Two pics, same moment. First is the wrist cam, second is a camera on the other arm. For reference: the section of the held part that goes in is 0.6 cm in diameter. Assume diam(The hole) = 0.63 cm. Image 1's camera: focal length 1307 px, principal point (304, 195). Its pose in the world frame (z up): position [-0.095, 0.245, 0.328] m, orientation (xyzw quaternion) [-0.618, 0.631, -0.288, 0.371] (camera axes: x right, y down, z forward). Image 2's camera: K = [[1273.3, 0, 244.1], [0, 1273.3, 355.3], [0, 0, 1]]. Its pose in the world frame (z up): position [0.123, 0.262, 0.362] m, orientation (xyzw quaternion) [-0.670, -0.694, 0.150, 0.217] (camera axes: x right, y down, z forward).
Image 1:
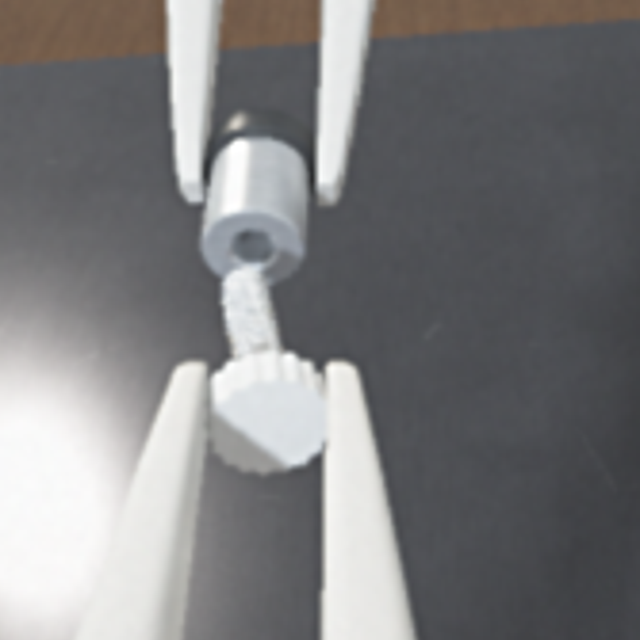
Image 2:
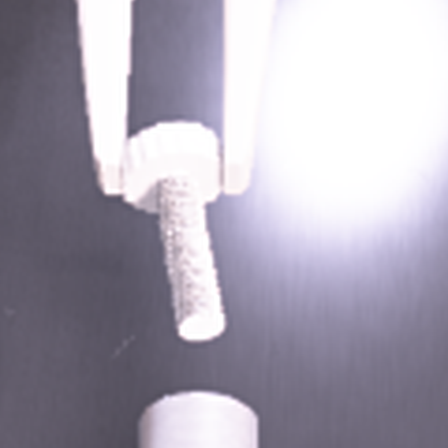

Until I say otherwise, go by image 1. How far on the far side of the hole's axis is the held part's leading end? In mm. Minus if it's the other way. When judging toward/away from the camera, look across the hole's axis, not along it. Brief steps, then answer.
Image 1: tip at (245, 286), hole at (252, 249)
Image 2: tip at (201, 328), hole at (199, 421)
Let g be the gap along the axis, d the offset away from image 1's camera, and s the offset to the right in image 1
s ≈ -0.5 mm
In image 1 it looks 4.9 mm out along the axis: 0.64 g + 0.77 d = 4.9
In image 2 it looks 11.7 mm out along the axis: 0.87 g - 0.49 d - 0.08 s = 11.7
Solving: g = 11.6 mm, d = -3.3 mm
Answer: -3.3
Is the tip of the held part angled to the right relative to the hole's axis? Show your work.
Tip at (245, 286)
20 mm back along its center line: (262, 384)
If it were straight, that would be at (233, 397)
The difference has a component of 27.5 px to the right
At about 8.45 px/mm, that's 27.5 / 8.45 = 3.3 mm
Its rear end leans asin(3.3 / 20) = 9° that way, so its tip points to the left
Answer: no
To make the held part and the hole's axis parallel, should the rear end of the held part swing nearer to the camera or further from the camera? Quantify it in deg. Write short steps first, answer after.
Tip at (245, 286)
20 mm back along its center line: (262, 384)
If it were straight, that would be at (233, 397)
The difference has a component of 12.8 px nearer to the camera
At about 5.9 px/mm, that's 12.8 / 5.9 = 2.2 mm
Its rear end leans asin(2.2 / 20) = 6° that way, so its tip points further from the camera
Answer: further, 6 deg
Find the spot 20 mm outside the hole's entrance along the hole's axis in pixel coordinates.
(242, 349)
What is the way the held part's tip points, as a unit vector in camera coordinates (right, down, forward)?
[-0.14, -0.53, 0.84]
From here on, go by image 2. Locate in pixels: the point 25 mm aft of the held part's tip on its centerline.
(172, 170)
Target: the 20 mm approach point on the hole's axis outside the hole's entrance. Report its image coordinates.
(202, 290)
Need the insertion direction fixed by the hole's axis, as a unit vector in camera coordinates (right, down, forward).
[0.00, 0.84, -0.54]
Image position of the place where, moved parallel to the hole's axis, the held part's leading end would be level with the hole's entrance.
(199, 407)
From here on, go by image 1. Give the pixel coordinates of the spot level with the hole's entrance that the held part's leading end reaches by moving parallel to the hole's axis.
(251, 231)
